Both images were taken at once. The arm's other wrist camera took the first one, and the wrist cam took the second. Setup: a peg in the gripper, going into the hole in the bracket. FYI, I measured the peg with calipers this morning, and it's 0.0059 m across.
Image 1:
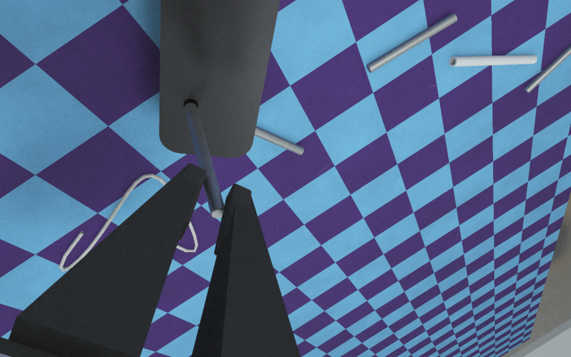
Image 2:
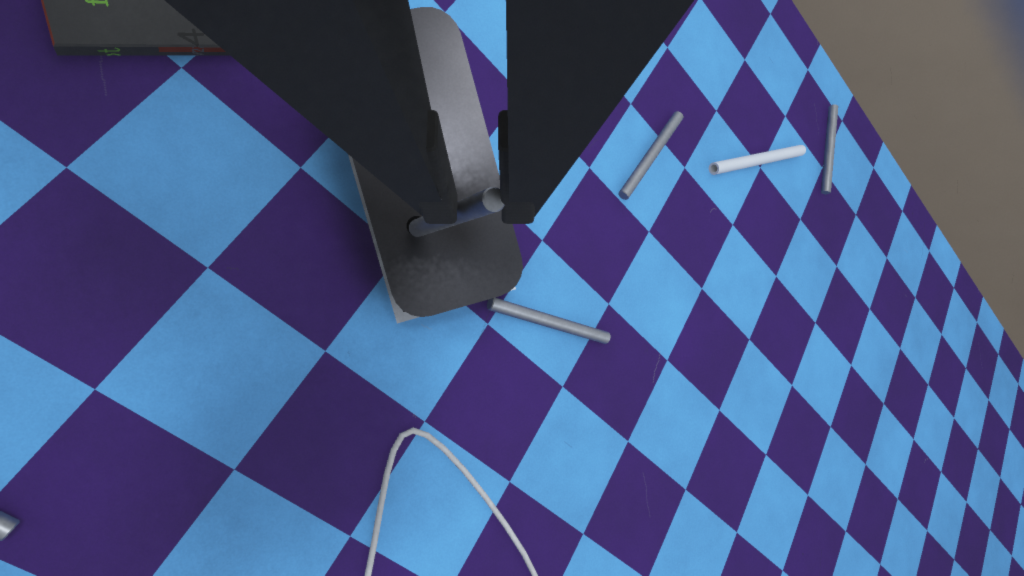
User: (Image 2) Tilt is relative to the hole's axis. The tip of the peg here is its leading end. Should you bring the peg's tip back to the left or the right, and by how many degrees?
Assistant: The right, 13°
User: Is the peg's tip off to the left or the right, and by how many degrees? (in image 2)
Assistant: The left, 13°
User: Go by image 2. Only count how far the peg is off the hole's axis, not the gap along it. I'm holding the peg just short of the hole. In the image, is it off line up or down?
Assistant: down
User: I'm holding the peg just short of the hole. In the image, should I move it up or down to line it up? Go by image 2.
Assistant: up
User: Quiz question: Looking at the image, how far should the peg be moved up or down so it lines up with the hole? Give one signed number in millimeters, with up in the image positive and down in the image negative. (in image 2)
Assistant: +1 mm
